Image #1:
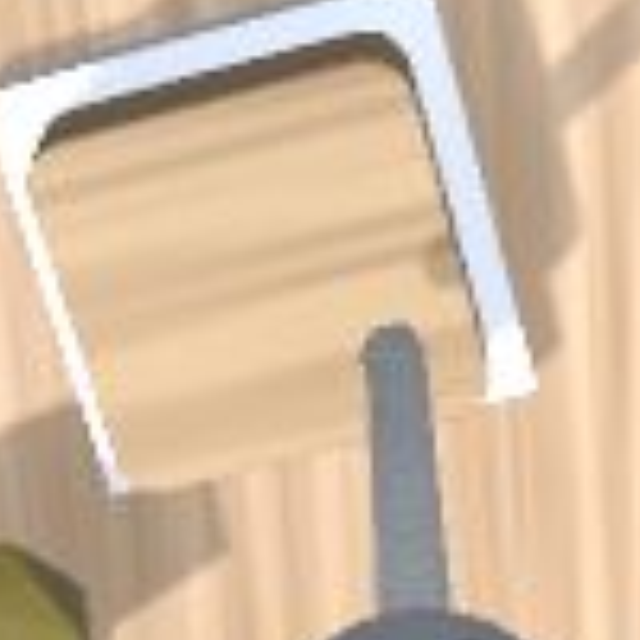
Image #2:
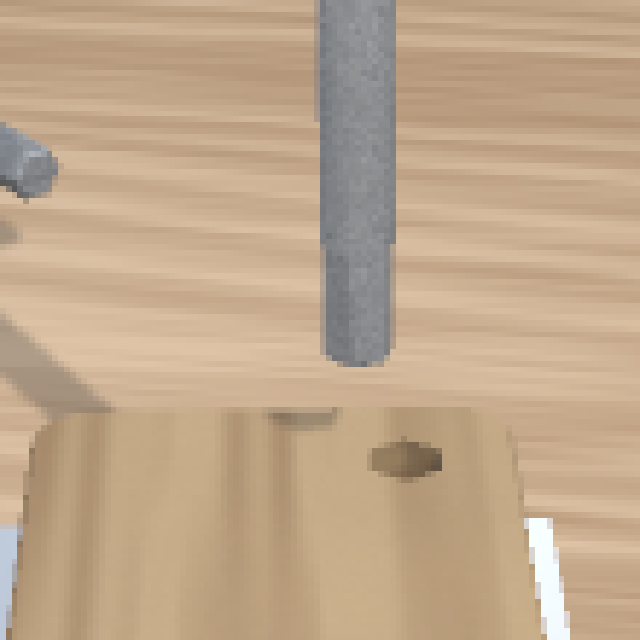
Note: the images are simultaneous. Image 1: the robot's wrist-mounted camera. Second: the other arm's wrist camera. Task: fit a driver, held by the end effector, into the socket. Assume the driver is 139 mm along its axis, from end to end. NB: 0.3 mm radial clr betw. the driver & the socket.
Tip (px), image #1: x=394, y=347
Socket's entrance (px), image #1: x=391, y=352
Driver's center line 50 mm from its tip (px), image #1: x=410, y=554
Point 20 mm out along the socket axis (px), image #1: x=397, y=423
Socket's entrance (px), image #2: x=405, y=460
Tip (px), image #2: x=358, y=353
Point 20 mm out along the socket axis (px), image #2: x=405, y=239
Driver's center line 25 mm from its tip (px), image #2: x=356, y=70
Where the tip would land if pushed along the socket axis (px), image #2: x=358, y=454
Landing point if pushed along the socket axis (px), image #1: x=392, y=317
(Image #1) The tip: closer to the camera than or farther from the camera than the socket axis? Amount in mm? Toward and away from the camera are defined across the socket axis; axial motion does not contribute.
Closer, 4.0 mm
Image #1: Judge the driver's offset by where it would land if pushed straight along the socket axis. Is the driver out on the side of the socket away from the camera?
No
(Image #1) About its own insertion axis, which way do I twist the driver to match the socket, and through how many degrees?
Counterclockwise, through 13 degrees.
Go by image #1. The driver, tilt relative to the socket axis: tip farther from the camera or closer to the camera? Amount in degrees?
0°
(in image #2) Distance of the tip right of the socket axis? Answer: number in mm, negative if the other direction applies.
-3.9
